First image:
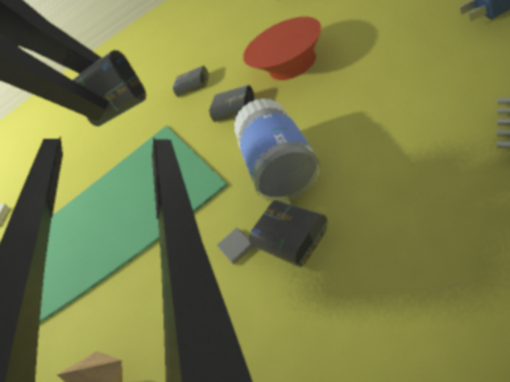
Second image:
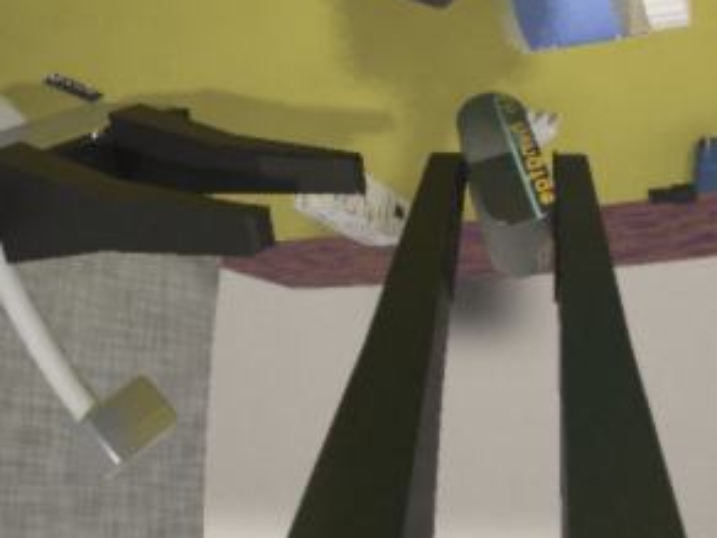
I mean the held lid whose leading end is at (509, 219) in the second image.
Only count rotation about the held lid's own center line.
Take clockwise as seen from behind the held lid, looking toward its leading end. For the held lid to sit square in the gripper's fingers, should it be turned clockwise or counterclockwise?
Clockwise

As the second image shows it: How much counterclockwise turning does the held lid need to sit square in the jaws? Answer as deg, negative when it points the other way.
-20

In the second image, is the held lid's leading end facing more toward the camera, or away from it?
Away
